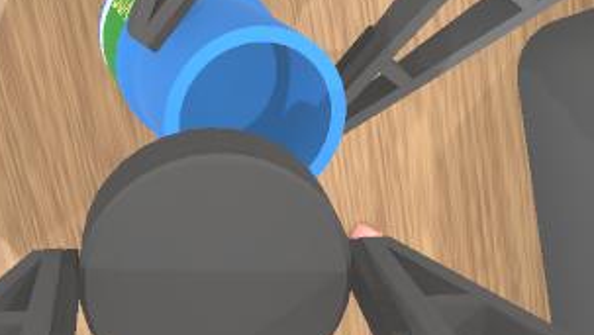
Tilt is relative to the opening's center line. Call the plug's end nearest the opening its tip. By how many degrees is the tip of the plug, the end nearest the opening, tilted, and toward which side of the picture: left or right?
7.9° to the right
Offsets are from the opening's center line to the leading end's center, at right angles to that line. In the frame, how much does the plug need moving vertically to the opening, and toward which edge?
9.9 mm, toward the top edge
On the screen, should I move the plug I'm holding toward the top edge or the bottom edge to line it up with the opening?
top
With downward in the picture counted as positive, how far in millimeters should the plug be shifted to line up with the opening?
-9.9 mm
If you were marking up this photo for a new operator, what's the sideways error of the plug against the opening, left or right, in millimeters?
Left, 11.9 mm
